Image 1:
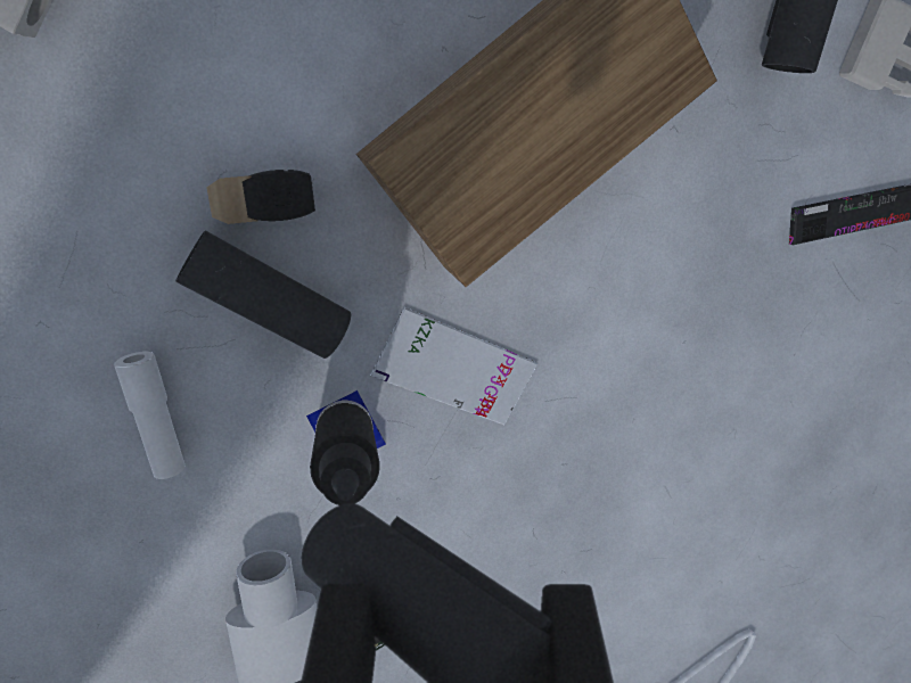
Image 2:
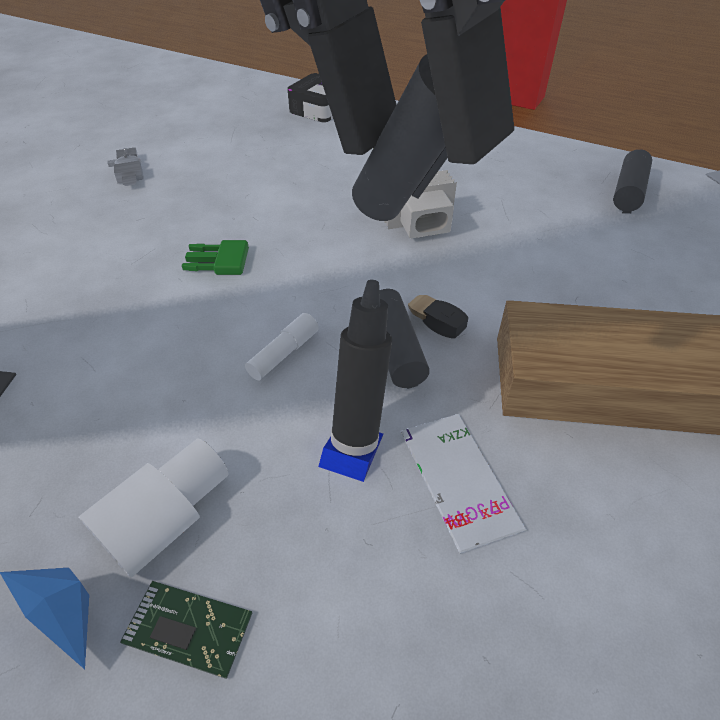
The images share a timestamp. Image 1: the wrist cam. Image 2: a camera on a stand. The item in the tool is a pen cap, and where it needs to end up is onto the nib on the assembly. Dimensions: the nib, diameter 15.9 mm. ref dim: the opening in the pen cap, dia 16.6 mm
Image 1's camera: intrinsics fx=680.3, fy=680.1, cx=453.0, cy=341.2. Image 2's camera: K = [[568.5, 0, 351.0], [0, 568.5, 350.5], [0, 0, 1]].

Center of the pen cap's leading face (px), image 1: (337,542)
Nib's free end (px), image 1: (345,492)
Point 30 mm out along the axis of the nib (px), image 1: (346,533)
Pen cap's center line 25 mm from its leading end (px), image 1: (408,598)
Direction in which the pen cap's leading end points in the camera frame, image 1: [-0.69, -0.25, 0.67]
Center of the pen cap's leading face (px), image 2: (376,198)
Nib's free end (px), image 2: (373,282)
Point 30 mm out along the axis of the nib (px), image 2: (382,206)
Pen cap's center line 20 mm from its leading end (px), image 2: (399,162)
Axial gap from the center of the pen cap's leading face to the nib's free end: 32.2 mm
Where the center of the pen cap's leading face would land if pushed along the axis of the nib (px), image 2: (367,280)
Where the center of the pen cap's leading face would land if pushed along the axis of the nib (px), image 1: (338,496)
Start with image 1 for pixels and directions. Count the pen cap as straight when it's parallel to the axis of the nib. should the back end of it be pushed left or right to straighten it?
left
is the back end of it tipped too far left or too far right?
right
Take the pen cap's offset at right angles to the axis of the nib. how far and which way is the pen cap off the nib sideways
2.0 mm left
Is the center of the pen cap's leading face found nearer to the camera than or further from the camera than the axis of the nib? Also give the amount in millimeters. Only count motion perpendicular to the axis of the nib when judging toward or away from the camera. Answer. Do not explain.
1.1 mm further
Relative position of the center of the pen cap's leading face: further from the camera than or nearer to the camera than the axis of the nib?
Further
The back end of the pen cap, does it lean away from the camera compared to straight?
Yes
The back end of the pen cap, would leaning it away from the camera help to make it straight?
No
